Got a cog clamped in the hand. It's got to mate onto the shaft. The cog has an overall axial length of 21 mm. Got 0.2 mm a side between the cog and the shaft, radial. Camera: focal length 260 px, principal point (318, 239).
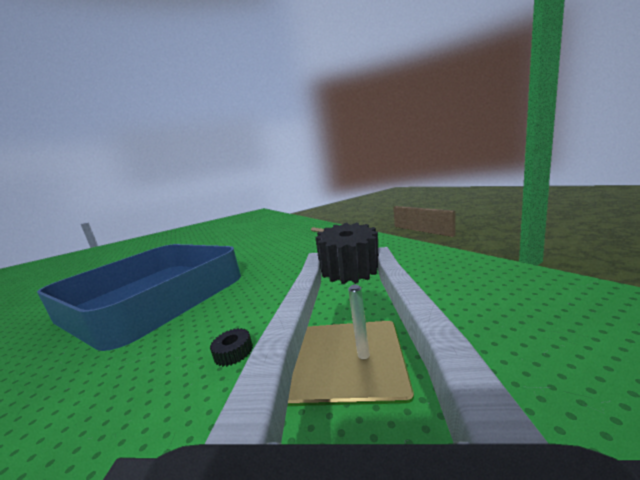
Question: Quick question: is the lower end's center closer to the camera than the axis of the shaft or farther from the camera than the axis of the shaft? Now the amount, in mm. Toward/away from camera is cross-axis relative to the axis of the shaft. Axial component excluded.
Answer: farther, 1.8 mm

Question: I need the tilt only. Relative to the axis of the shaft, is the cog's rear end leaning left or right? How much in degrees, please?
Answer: right, 3 deg

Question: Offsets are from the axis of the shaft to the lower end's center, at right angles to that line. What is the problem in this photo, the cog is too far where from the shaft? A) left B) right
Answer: A

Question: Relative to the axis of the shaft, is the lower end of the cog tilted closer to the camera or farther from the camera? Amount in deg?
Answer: farther, 7 deg

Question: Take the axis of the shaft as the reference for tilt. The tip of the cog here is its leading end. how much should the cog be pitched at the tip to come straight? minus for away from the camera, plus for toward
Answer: +7°

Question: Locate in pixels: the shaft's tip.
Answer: (354, 286)

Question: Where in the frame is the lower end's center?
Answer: (349, 267)

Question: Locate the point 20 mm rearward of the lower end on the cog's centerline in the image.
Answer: (346, 235)

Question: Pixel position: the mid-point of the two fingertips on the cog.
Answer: (348, 258)

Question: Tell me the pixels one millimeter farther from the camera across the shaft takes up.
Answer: 0.8

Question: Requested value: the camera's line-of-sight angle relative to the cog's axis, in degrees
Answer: 60 deg

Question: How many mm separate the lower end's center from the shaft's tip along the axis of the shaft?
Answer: 11.3 mm

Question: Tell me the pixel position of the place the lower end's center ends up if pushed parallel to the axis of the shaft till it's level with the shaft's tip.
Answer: (351, 285)

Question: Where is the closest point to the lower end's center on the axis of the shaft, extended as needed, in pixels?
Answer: (352, 268)

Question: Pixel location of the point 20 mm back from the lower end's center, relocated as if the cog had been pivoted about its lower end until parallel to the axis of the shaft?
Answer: (344, 234)
